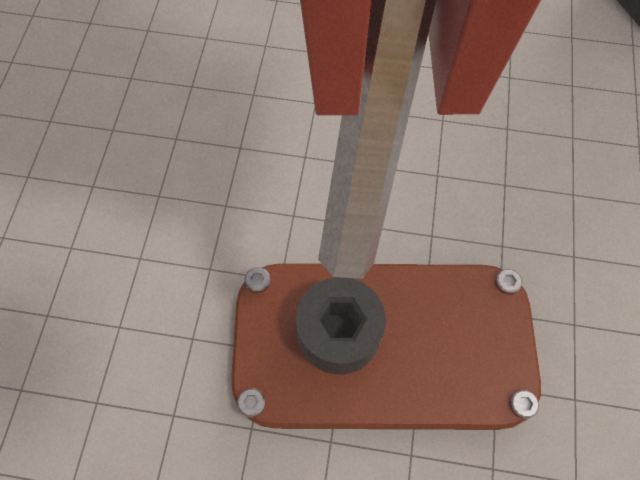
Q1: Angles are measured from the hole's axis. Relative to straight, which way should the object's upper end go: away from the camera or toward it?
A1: Its upper end should go toward the camera.

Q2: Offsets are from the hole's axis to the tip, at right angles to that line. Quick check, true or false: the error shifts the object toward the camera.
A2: True

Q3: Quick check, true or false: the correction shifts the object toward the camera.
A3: False

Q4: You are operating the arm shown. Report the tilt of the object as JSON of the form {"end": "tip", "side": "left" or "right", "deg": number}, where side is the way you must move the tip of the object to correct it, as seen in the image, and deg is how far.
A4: {"end": "tip", "side": "right", "deg": 4}

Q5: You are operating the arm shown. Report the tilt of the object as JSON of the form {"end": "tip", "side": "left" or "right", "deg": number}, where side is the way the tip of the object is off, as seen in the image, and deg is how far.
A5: {"end": "tip", "side": "left", "deg": 4}
